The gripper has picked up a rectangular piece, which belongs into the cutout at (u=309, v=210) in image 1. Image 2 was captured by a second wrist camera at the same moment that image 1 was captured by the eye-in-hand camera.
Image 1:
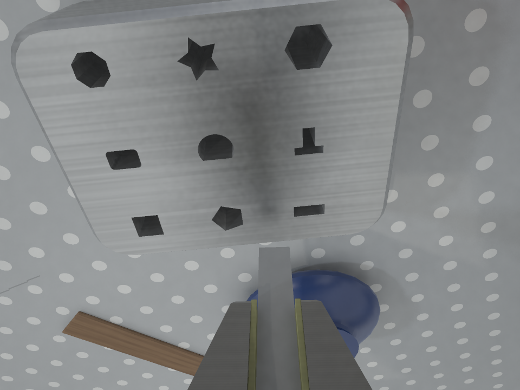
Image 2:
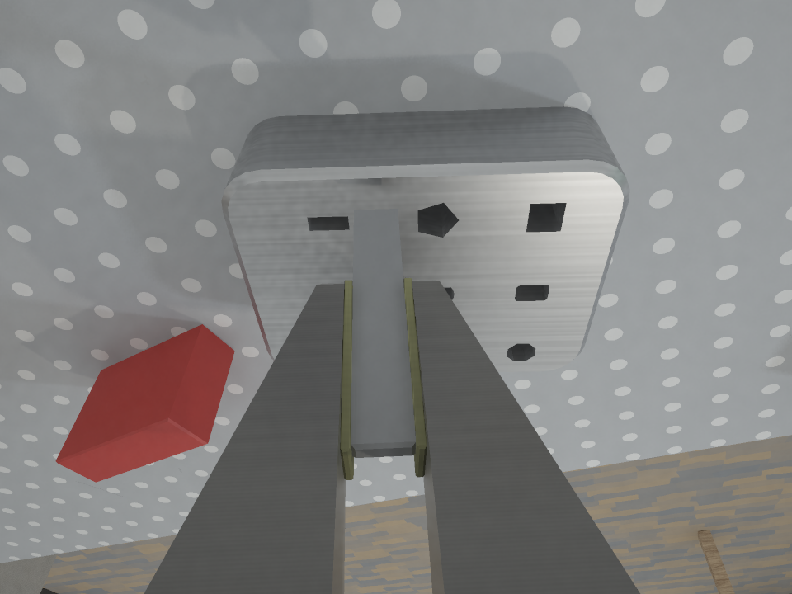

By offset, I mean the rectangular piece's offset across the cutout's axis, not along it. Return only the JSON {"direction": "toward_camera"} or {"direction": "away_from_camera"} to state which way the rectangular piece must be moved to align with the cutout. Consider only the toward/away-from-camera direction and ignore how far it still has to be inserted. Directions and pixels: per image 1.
{"direction": "toward_camera"}

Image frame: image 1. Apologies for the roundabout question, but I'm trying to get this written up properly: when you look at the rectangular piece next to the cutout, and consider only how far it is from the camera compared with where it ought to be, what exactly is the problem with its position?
It's too far from the camera

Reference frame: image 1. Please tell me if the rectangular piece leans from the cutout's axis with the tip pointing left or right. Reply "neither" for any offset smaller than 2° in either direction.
Right

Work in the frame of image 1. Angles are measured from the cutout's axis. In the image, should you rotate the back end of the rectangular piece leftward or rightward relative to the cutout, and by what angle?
Rightward, 3°

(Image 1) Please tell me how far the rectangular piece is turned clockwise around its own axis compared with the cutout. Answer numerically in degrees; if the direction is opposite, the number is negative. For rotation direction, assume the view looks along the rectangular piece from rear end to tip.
2

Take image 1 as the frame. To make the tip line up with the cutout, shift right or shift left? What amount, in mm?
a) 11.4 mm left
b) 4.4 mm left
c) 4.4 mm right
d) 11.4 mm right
d

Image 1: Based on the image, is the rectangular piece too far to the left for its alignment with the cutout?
Yes

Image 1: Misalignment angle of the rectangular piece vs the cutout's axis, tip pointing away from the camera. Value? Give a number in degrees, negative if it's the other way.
2

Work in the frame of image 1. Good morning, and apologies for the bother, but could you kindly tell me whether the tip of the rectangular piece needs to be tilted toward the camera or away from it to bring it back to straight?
Toward
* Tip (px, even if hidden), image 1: x=274, y=250
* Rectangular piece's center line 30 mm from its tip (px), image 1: x=277, y=352
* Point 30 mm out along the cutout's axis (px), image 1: x=331, y=300
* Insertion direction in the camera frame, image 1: [-0.05, -0.60, 0.80]
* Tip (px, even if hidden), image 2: x=376, y=214
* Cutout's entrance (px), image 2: x=328, y=223
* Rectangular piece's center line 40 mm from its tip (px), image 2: x=381, y=390
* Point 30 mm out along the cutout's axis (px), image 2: x=310, y=330
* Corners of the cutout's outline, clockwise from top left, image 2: x=307, y=217, x=347, y=216, x=349, y=229, x=309, y=230
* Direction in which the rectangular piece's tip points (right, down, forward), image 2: [-0.05, -0.72, 0.69]
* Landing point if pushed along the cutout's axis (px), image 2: x=377, y=193
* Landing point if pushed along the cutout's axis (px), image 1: x=272, y=232

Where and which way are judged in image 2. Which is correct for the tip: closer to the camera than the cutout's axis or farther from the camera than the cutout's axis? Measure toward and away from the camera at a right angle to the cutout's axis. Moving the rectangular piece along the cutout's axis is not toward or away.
Closer

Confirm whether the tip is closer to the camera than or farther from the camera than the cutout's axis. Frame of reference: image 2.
Closer

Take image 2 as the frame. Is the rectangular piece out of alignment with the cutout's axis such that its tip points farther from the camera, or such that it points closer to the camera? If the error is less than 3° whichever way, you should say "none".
none

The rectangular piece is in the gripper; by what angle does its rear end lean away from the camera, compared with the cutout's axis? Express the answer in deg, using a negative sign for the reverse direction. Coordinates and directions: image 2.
1
